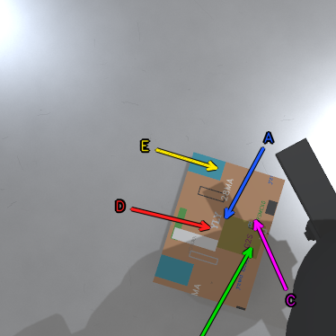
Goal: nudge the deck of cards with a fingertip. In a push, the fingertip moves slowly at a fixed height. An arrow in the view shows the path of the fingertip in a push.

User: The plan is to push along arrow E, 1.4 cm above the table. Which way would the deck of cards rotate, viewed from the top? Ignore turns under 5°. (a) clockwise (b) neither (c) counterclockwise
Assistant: a
